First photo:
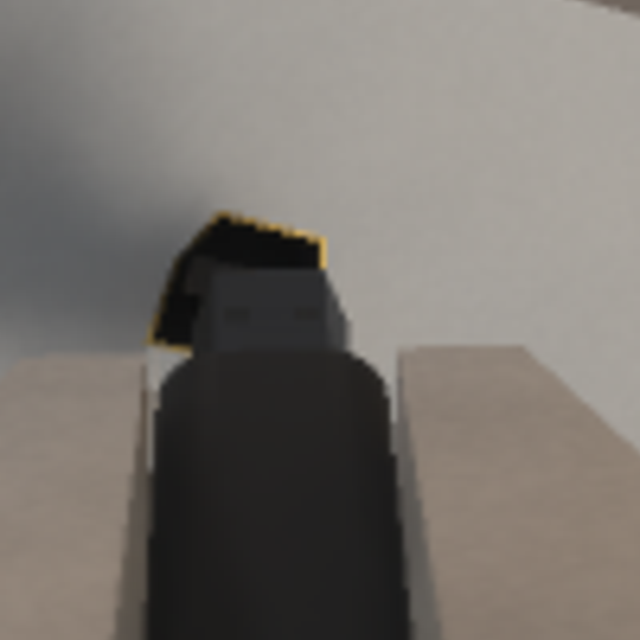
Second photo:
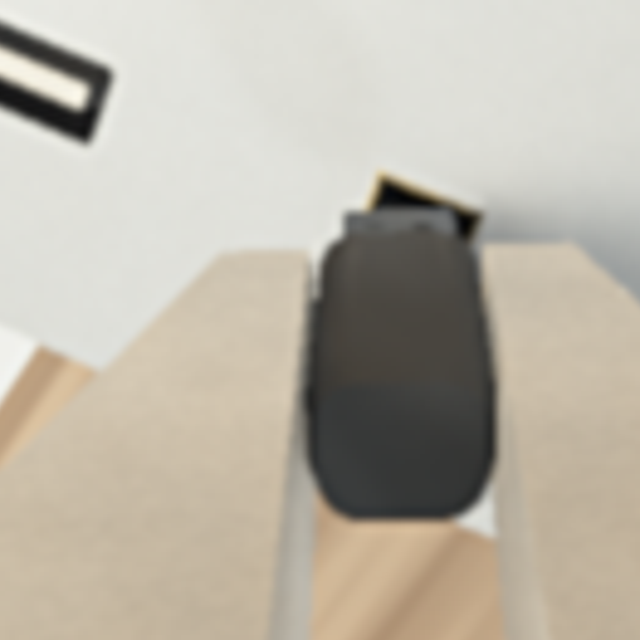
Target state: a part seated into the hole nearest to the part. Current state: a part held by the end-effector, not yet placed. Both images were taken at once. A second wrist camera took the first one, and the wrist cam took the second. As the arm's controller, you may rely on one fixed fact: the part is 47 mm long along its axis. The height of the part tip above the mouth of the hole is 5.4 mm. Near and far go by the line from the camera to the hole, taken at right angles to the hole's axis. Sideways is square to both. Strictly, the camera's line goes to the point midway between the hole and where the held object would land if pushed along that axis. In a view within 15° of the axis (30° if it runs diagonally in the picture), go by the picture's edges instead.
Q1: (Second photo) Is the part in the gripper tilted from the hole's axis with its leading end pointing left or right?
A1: Left
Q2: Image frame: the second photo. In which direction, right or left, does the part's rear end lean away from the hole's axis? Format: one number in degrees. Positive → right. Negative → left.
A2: 12
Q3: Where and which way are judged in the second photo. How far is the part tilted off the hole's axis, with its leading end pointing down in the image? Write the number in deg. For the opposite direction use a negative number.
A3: 0
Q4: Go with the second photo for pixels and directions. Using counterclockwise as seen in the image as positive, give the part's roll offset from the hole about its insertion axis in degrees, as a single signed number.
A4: 21
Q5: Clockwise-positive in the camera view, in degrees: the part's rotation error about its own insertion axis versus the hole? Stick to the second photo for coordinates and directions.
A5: -21°
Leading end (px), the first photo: (270, 333)
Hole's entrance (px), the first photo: (246, 293)
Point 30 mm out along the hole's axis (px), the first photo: (390, 557)
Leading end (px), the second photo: (398, 256)
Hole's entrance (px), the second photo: (414, 238)
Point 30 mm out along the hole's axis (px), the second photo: (320, 342)
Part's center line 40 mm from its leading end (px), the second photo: (401, 416)
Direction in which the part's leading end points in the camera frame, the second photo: [-0.03, -0.05, 1.00]
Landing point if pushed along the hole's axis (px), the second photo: (413, 239)
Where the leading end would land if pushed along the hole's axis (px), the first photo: (247, 291)
